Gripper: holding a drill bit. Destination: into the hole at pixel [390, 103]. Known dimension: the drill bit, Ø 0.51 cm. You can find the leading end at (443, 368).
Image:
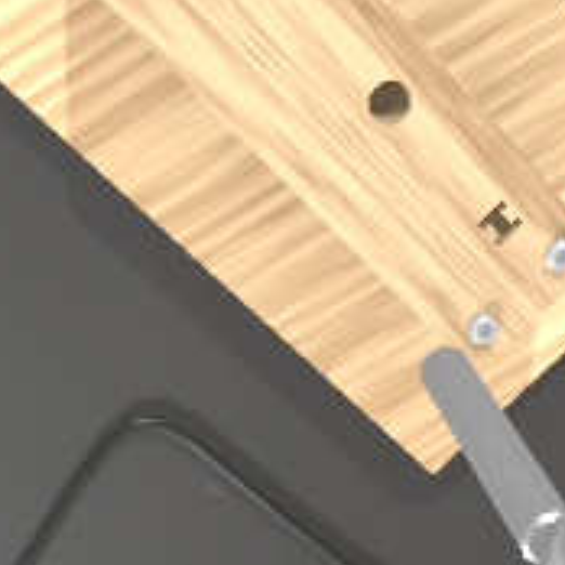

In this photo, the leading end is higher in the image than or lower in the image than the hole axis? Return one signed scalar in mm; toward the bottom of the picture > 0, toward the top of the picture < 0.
2.6
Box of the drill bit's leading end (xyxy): [423, 349, 463, 387]
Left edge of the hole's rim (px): (368, 104)
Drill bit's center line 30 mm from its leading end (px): (537, 517)
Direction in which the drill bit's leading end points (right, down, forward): [-0.26, -0.57, 0.78]
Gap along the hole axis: 77.3 mm
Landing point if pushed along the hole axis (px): (293, 130)
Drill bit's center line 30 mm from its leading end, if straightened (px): (537, 517)
